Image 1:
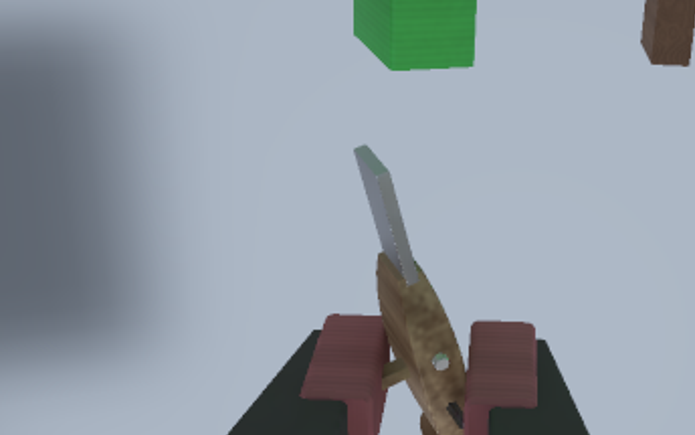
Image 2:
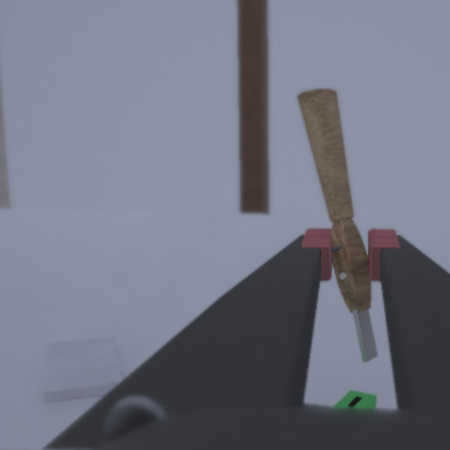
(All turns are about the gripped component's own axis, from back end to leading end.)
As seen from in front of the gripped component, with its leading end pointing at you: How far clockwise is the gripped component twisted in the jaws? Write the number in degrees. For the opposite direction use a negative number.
-28
